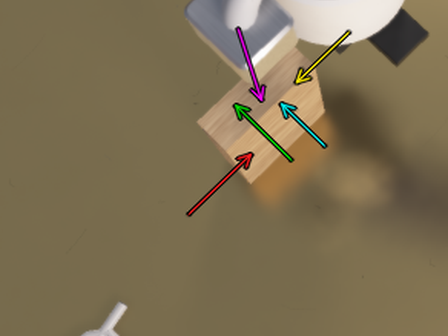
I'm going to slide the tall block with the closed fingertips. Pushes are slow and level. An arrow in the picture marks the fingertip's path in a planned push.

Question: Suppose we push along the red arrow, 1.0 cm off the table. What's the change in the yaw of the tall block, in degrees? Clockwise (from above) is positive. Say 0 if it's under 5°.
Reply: 0
